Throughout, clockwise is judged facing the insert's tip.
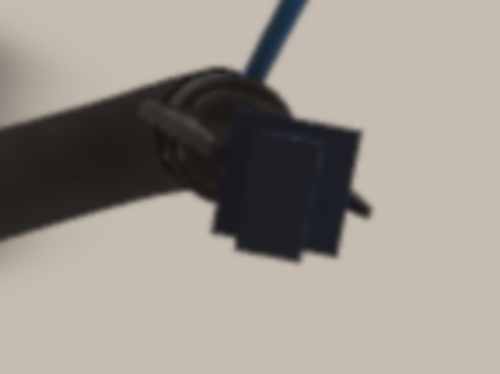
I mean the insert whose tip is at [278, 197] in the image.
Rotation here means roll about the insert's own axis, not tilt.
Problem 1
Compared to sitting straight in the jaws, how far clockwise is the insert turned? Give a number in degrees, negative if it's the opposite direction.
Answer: -12
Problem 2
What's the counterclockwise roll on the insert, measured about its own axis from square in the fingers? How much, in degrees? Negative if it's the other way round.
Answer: 12
